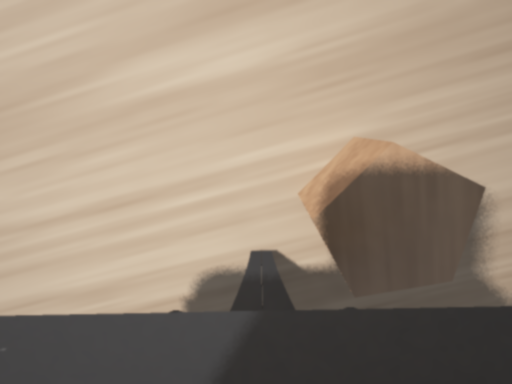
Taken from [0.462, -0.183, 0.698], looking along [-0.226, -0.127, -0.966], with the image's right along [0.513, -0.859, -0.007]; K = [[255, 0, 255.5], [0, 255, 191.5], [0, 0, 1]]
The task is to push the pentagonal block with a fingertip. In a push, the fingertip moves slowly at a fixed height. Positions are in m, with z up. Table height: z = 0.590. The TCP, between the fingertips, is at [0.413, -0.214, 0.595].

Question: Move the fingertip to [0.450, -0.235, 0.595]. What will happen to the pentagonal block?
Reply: It slides along with almost no turn.

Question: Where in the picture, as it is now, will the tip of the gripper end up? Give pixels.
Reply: [347, 214]

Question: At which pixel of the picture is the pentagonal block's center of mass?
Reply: [377, 212]

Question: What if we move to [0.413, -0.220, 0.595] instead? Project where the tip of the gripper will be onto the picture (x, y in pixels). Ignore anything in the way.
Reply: [273, 263]

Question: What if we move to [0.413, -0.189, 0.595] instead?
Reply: [213, 231]

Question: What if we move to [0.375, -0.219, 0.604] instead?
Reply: [228, 339]
